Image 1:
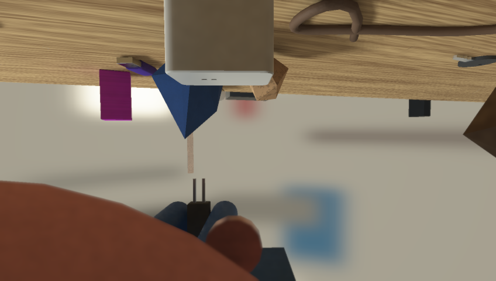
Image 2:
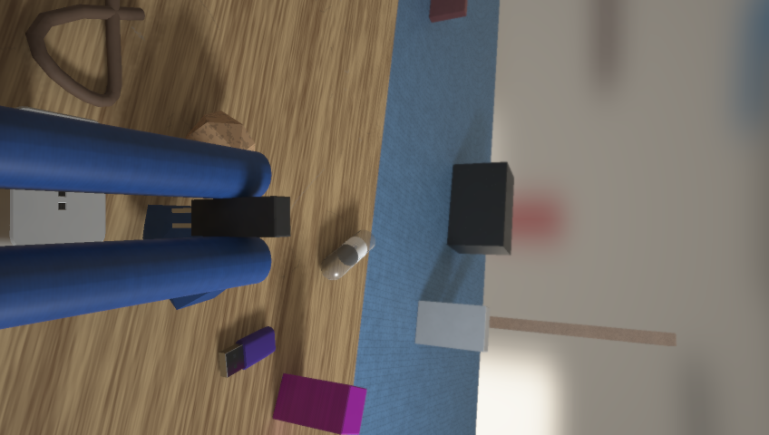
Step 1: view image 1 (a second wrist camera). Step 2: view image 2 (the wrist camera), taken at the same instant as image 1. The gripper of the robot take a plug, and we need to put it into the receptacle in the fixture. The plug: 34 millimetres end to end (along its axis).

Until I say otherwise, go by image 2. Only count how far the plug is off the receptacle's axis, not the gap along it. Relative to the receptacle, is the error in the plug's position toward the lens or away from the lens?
Away from the lens

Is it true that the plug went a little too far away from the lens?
Yes

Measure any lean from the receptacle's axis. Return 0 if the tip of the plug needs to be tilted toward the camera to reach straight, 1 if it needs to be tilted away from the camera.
0

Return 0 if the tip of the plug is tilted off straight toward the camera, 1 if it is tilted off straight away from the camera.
1

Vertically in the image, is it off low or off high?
Low
